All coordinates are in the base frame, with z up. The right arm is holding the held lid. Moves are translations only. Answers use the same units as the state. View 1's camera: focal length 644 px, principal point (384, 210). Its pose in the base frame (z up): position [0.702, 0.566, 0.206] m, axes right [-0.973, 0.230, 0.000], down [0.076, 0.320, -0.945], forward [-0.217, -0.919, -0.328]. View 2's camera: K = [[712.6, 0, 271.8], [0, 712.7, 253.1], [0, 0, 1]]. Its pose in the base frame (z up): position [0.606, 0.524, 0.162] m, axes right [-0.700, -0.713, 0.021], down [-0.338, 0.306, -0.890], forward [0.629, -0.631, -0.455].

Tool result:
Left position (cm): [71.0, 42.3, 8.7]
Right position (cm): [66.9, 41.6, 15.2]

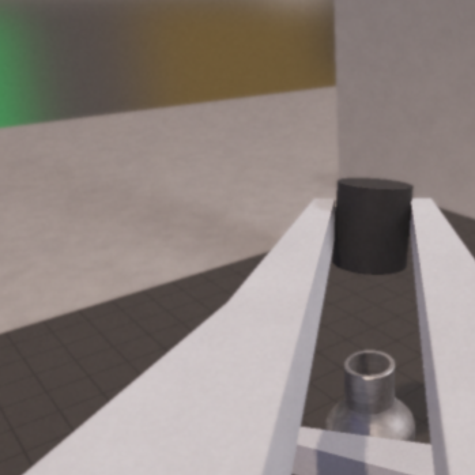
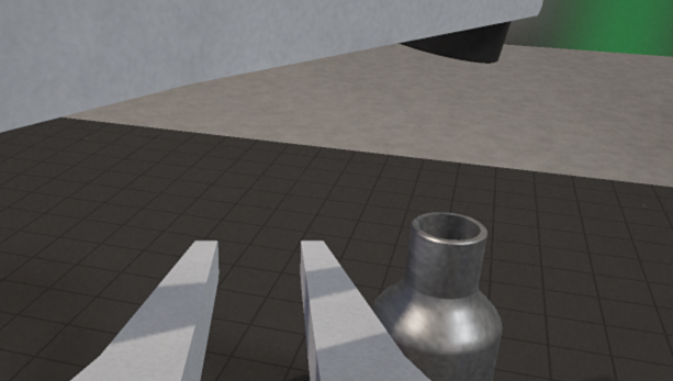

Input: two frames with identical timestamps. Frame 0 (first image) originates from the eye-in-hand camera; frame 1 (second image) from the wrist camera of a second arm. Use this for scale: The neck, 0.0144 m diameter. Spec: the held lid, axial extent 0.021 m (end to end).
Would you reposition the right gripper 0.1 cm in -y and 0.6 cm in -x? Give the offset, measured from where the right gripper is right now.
[-0.6, -0.1, 0.0]

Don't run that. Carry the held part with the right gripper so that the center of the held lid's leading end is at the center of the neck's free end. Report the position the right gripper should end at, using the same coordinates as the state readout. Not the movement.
[66.7, 40.8, 11.8]
